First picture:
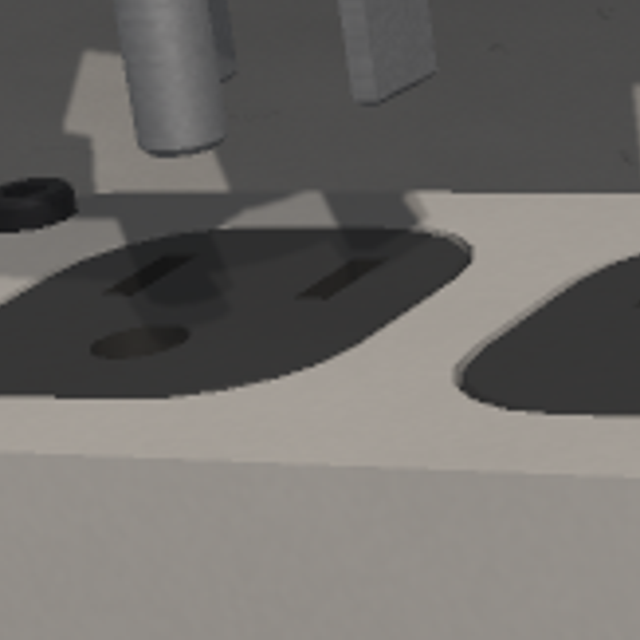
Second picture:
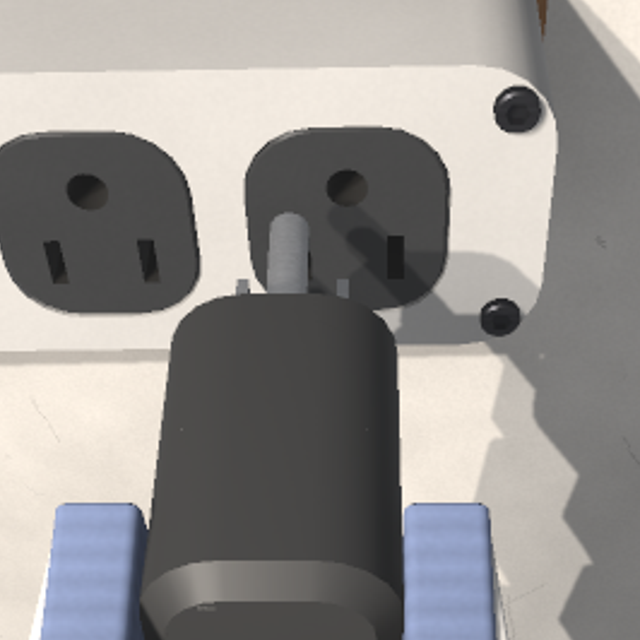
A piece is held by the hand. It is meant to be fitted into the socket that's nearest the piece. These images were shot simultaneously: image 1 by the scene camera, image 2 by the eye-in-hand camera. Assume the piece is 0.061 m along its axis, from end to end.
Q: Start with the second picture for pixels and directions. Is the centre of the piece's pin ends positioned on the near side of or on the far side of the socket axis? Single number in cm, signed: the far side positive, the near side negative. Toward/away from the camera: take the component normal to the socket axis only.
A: -0.21
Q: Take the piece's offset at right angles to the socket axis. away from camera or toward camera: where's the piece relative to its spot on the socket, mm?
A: toward camera, 2.1 mm
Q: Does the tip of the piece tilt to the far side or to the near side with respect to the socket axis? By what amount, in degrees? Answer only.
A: Near side, 1.5 deg
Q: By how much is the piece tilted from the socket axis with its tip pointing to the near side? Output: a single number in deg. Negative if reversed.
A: 1.5
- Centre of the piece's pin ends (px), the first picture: (244, 117)
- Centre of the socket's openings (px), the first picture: (196, 306)
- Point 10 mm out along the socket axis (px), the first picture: (164, 128)
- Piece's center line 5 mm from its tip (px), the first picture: (229, 23)
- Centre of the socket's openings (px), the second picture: (348, 226)
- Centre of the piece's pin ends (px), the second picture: (292, 264)
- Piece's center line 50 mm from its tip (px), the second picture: (277, 578)
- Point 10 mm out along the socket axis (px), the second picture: (347, 274)
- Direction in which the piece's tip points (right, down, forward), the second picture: [0.00, -0.81, 0.59]
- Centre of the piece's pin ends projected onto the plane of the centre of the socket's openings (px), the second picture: (294, 210)
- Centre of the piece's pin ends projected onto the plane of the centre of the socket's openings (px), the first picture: (280, 324)
